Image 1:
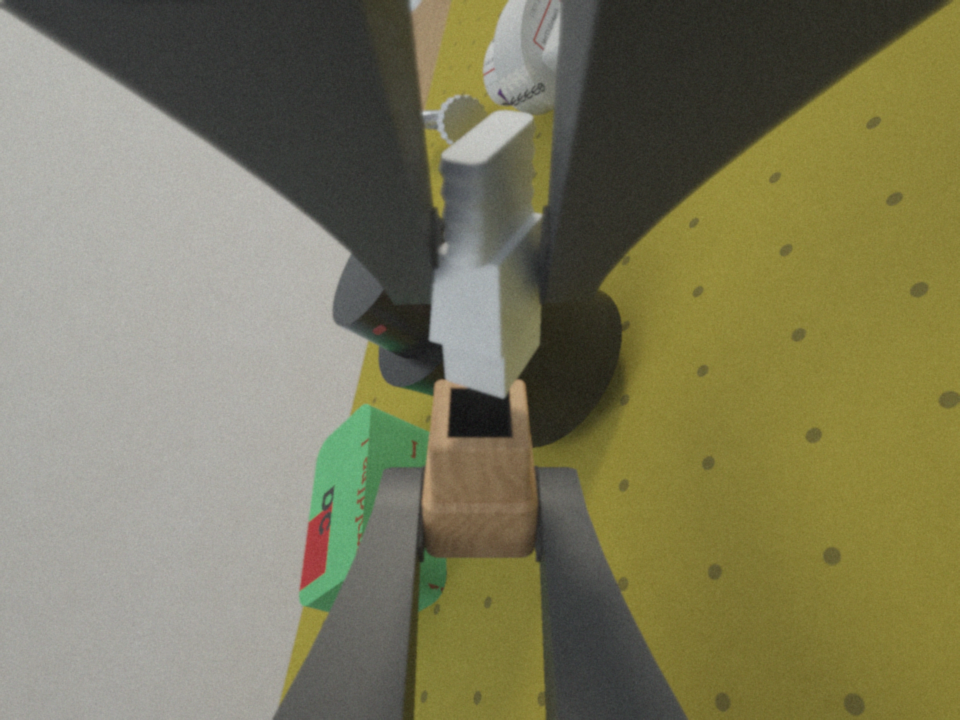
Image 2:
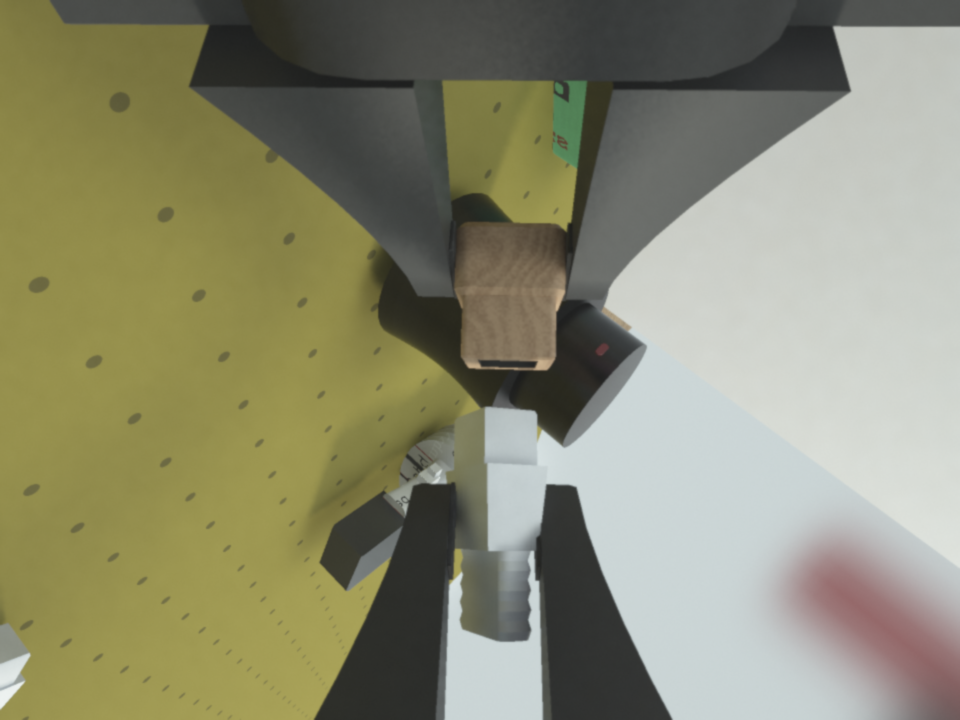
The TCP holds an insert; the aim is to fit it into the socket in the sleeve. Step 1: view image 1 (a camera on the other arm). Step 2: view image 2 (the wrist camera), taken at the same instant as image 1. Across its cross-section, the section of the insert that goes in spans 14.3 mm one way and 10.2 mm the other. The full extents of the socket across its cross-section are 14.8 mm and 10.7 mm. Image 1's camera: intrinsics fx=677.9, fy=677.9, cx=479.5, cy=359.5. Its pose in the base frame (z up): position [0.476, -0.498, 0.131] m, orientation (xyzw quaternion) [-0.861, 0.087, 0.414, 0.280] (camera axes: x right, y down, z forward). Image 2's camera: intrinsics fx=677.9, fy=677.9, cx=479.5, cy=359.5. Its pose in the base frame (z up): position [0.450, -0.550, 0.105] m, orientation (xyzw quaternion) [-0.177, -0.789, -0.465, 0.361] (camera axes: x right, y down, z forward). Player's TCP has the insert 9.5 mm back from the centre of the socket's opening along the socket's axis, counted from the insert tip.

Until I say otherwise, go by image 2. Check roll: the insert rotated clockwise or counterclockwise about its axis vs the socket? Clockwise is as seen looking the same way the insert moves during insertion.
clockwise
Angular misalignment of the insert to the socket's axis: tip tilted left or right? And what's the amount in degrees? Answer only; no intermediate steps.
1° left
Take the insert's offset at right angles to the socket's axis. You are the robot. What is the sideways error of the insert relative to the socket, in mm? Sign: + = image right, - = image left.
-2.3 mm
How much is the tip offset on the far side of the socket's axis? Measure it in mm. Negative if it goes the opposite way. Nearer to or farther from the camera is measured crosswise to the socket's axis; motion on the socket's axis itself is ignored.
0.1
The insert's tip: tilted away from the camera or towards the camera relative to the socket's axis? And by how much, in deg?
8° away
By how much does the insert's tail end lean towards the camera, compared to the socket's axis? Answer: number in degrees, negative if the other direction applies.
8
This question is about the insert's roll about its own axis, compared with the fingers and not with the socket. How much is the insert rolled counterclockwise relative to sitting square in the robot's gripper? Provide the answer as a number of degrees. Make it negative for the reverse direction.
-25
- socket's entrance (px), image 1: x=480, y=411
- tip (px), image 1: x=493, y=364
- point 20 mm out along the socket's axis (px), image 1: x=480, y=306
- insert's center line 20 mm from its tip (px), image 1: x=492, y=258
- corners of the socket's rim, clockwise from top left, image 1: x=450, y=387, x=509, y=387, x=513, y=438, x=446, y=438
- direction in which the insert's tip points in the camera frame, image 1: [0.03, 0.77, 0.64]
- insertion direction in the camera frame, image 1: [0.00, 0.85, 0.52]
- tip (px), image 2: x=494, y=414
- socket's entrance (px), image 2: x=507, y=364
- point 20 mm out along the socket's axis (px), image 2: x=505, y=472
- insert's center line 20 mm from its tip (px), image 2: x=493, y=525
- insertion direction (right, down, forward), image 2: [0.03, -0.99, 0.10]
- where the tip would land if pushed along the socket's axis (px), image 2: x=495, y=364
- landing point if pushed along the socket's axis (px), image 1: x=493, y=411
